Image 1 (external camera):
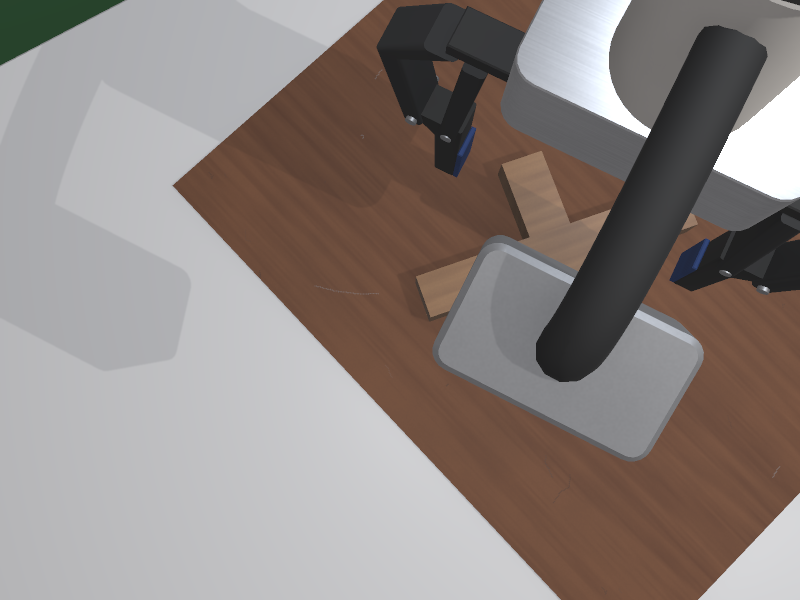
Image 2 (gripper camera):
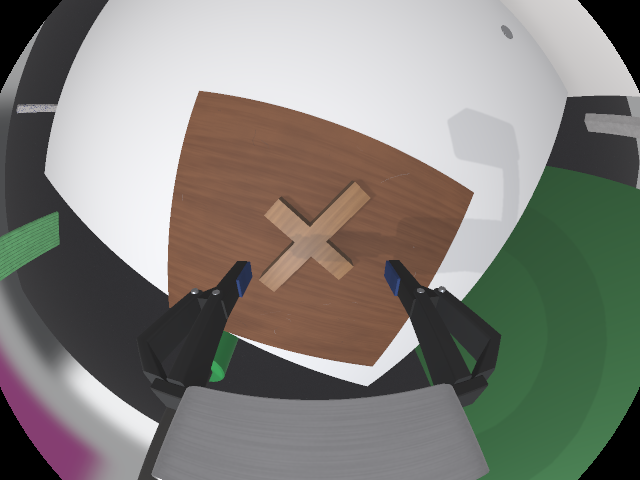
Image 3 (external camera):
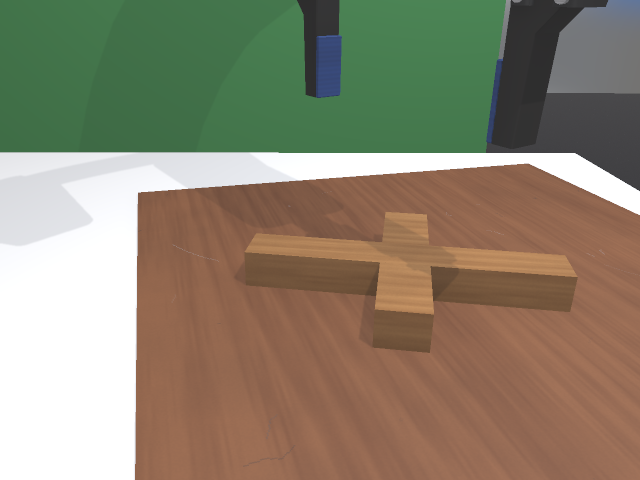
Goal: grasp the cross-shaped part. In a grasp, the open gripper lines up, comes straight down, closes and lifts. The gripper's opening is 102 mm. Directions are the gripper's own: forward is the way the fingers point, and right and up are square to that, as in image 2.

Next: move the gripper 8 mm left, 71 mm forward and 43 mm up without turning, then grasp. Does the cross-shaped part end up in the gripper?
No

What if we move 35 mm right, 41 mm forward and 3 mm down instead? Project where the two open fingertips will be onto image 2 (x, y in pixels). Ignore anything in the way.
(300, 251) and (406, 250)

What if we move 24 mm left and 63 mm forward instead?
(246, 240) and (344, 240)

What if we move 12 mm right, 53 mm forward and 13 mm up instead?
(277, 231) and (382, 230)

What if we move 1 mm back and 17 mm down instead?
(254, 288) and (382, 287)

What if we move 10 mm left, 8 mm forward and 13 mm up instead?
(240, 249) and (371, 248)

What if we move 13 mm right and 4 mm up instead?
(267, 265) and (401, 263)

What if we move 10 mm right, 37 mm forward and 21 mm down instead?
(274, 271) and (381, 269)
